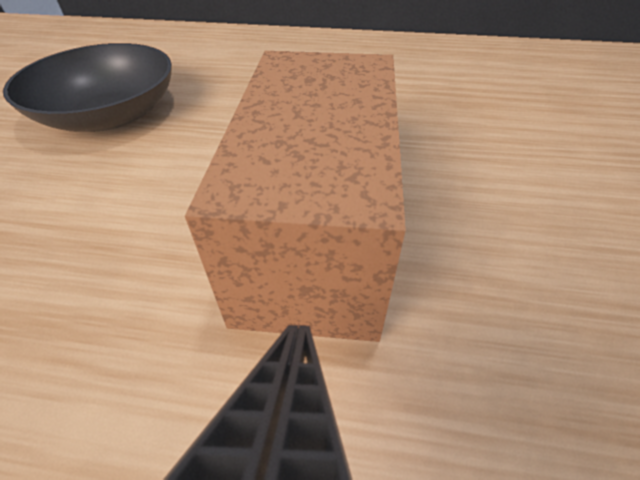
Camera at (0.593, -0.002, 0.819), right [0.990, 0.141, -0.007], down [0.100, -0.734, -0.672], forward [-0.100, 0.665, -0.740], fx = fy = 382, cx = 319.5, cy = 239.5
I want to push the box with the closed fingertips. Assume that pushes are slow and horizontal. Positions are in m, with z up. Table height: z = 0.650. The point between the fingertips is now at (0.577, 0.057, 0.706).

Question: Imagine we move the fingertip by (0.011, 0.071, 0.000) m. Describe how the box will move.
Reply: It slides, and turns counterclockwise by about 10° (seen from above).
